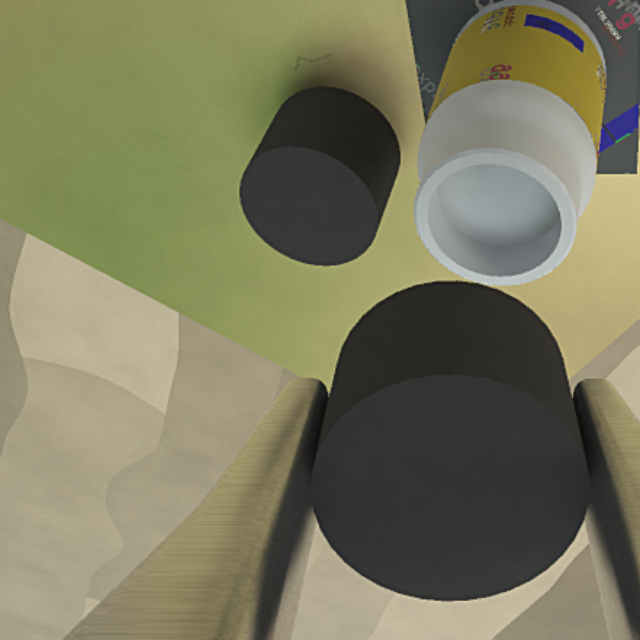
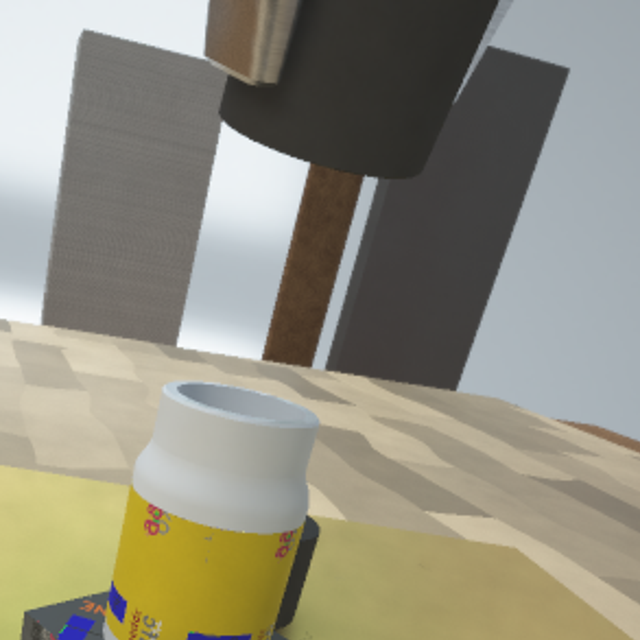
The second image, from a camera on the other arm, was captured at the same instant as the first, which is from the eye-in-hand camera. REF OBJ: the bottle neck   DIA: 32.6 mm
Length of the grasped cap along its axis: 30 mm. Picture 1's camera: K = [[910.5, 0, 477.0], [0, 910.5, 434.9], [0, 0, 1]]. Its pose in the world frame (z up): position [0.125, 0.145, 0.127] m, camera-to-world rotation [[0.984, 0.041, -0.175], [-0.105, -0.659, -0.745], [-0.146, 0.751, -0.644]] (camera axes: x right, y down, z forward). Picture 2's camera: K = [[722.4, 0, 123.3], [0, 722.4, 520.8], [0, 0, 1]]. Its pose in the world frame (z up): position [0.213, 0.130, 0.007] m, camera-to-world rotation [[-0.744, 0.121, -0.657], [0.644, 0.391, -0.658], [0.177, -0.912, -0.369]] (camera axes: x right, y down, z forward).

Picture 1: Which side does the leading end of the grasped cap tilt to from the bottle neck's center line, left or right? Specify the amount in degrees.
6 degrees left
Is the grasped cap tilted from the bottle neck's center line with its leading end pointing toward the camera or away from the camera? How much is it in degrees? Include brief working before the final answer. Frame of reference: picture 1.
If it were straight, the grasped cap would be seen about 47° from end-on
It's seen about 29° from end-on
Its back end leans 47 - 29 = 18° toward the camera, so its leading end points away from the camera
Answer: 18 degrees away
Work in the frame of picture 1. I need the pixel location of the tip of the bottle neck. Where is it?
[494, 223]
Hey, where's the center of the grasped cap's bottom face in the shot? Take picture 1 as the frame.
[451, 387]
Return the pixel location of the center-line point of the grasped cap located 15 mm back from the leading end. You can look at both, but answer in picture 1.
[451, 437]
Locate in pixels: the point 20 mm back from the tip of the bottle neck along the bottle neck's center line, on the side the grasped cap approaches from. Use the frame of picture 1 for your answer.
[479, 289]
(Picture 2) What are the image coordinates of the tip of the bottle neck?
[241, 400]
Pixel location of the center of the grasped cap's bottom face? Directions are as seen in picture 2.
[319, 139]
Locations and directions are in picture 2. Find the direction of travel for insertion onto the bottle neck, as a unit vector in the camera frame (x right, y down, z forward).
[-0.18, 0.91, 0.37]
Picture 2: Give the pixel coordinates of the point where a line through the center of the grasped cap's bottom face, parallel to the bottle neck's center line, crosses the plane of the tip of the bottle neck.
[253, 405]
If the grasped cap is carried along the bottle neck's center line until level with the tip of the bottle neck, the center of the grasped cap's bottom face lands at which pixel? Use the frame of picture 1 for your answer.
[491, 210]
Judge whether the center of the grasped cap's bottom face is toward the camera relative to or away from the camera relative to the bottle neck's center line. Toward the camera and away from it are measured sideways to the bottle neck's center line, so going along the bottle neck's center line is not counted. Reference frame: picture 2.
toward
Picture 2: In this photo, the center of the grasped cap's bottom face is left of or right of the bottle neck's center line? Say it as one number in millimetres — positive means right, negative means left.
+2.6
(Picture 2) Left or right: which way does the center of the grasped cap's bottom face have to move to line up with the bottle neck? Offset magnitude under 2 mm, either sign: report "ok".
left
